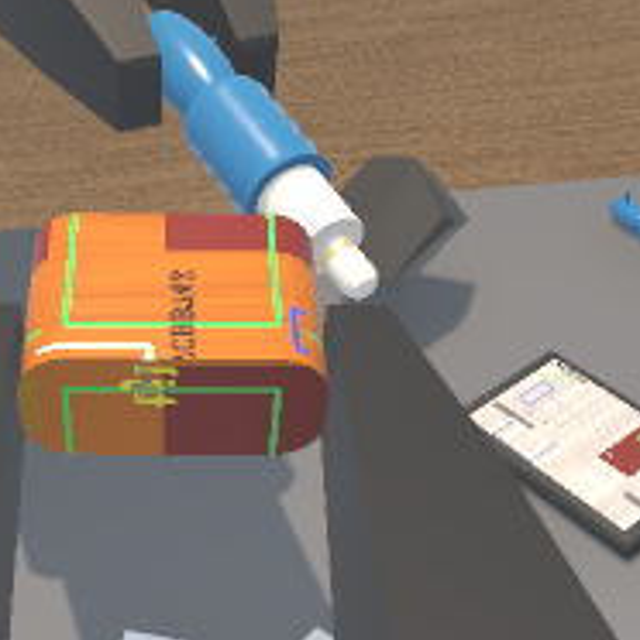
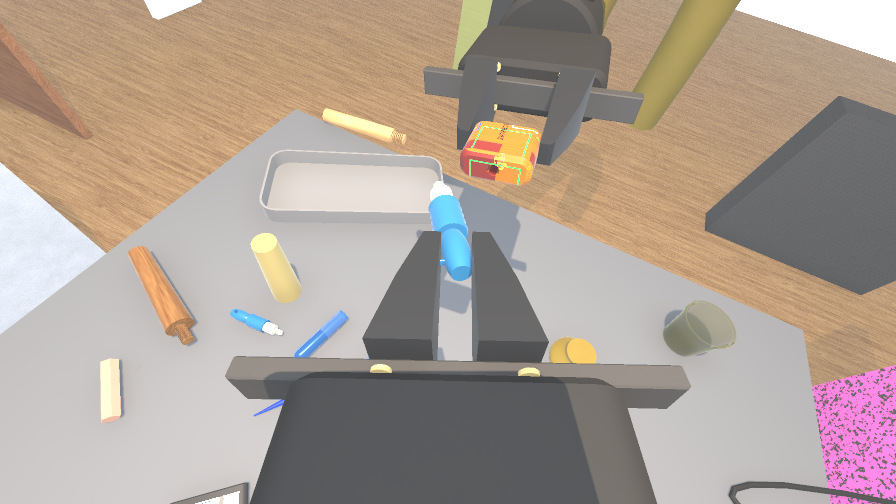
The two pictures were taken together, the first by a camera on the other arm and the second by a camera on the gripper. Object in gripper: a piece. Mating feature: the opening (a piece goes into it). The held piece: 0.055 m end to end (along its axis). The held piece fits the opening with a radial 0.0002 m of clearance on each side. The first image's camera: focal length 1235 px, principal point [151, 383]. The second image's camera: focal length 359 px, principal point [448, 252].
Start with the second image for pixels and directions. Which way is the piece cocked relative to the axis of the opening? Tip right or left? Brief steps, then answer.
Tip at [438, 184]
50 mm back along its center line: [458, 263]
If it were straight, that would be at [390, 270]
The difference has a component of 58.5 px right
At about 2.92 px/mm, that's 58.5 / 2.92 = 20.0 mm
Its tail end leans asin(20.0 / 50) = 24° that way, so its tip points left
=> Left

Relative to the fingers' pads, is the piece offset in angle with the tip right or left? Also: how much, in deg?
Left, 11°

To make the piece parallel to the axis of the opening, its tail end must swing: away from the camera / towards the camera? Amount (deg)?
Away, 17°

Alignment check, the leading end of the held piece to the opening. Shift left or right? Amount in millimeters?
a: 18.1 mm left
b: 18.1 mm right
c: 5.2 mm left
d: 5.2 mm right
b

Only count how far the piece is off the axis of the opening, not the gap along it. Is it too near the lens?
No
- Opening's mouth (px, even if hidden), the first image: [176, 252]
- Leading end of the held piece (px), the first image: [365, 288]
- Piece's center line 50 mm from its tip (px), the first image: [172, 50]
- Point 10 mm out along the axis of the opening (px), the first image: [177, 196]
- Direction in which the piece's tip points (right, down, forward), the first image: [0.45, 0.72, -0.53]
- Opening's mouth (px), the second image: [493, 170]
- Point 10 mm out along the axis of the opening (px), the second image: [486, 185]
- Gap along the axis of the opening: 4.3 mm
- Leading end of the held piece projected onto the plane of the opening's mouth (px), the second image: [441, 178]
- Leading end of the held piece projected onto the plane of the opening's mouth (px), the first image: [368, 313]
